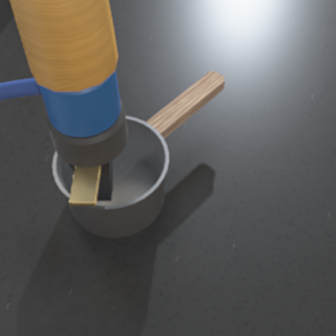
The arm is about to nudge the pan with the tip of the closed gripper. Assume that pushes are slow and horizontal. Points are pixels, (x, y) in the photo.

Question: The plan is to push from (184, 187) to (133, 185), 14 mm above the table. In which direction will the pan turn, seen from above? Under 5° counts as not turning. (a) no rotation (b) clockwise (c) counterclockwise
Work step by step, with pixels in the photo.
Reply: In the photo, it goes mostly left.
The center of mass is at (120, 177). Projected to the push's height, it's at (121, 184).
The push's line passes through the center of mass.
Pushing left, through the center of mass, slides it with almost no turn.
Answer: a
